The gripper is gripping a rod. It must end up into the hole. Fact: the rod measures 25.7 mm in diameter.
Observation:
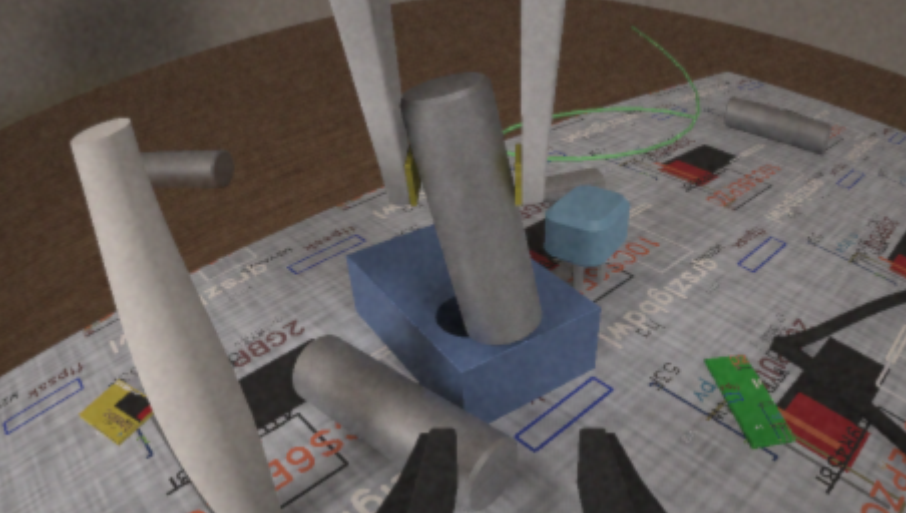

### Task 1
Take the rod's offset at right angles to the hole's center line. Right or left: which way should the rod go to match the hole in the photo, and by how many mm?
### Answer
Left, 11 mm

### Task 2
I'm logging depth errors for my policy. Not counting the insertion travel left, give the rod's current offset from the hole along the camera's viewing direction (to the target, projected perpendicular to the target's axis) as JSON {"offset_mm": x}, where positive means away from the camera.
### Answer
{"offset_mm": -9}

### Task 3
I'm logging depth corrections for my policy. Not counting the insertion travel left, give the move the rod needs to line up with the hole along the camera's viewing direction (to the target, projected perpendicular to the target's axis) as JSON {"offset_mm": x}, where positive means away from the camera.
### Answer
{"offset_mm": 9}

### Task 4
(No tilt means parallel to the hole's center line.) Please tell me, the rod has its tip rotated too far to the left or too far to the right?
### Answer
Too far to the right.

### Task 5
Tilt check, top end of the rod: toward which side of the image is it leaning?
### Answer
Left
